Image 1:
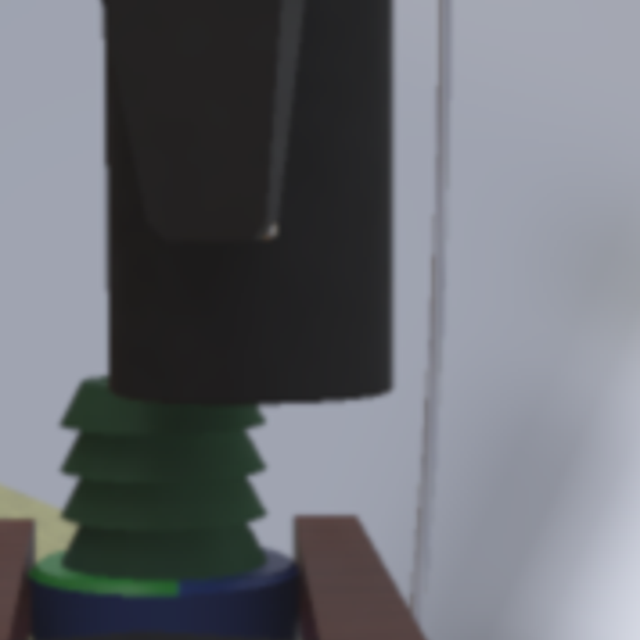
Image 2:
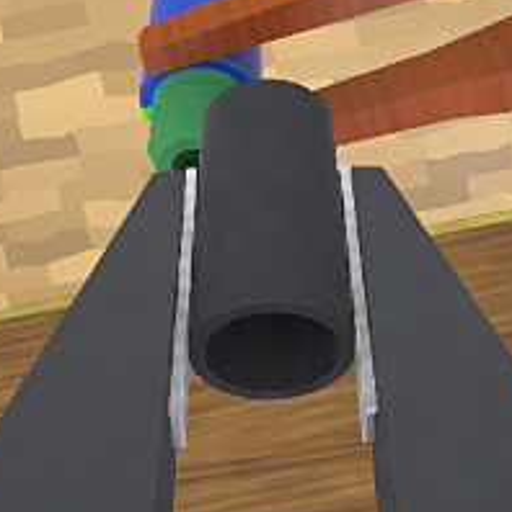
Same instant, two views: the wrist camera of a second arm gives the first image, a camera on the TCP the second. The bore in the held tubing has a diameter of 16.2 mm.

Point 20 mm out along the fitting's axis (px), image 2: x=189, y=277
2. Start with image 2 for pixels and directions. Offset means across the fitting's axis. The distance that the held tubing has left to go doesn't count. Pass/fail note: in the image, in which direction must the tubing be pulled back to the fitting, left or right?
Left
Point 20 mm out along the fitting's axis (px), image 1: x=159, y=115
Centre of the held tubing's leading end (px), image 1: x=250, y=392
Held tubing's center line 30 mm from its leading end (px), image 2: x=271, y=302
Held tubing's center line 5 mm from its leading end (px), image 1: x=250, y=320
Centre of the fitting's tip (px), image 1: x=162, y=379
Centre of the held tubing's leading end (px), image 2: x=267, y=126
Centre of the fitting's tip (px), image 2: x=196, y=166
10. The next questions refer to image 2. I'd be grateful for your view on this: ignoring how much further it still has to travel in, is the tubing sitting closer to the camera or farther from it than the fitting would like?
closer
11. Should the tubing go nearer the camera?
No
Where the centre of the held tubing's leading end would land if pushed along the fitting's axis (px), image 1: x=250, y=394
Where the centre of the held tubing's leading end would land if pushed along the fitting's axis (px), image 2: x=267, y=125
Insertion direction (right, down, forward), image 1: [0.01, 1.00, 0.09]
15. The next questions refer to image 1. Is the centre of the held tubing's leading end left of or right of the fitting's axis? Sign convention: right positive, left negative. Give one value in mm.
6.4
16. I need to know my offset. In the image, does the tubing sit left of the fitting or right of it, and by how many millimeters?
Right of it, 6.4 mm
